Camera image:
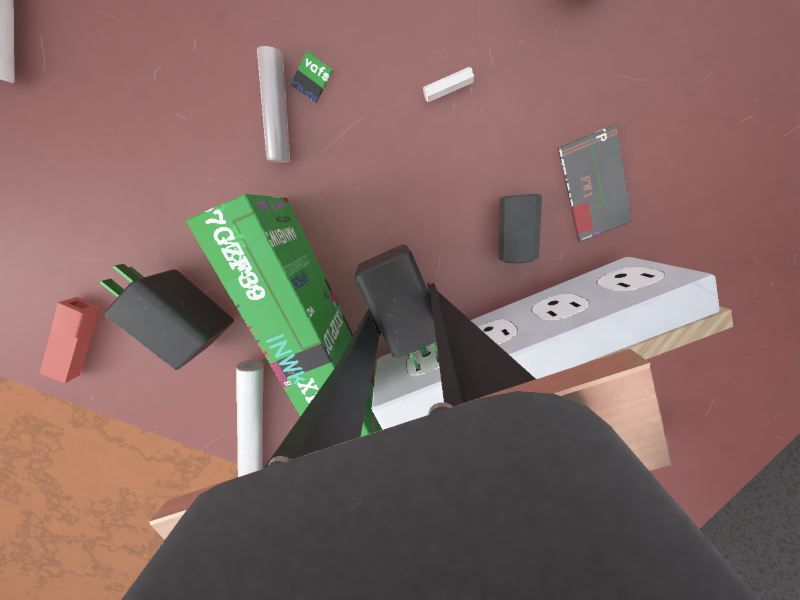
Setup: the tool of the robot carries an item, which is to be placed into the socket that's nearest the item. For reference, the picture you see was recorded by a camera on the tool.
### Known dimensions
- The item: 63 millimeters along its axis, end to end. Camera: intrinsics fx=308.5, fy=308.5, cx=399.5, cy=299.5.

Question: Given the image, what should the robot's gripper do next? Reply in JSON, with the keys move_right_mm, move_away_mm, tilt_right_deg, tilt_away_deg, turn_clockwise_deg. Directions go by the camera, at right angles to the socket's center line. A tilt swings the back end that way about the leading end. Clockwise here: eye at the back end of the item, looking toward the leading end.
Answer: {"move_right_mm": 0.1, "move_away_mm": 1.7, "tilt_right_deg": 0, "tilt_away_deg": 0, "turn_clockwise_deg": 2}
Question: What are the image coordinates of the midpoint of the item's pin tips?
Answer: (426, 358)
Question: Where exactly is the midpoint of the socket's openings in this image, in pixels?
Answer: (427, 358)
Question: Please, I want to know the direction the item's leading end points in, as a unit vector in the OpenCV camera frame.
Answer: [0.40, 0.88, 0.27]
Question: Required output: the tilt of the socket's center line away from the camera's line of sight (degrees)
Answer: 62
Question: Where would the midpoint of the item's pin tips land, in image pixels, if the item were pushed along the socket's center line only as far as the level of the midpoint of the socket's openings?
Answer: (427, 360)
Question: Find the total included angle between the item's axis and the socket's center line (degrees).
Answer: 0
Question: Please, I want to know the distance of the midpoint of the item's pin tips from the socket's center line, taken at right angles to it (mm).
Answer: 2
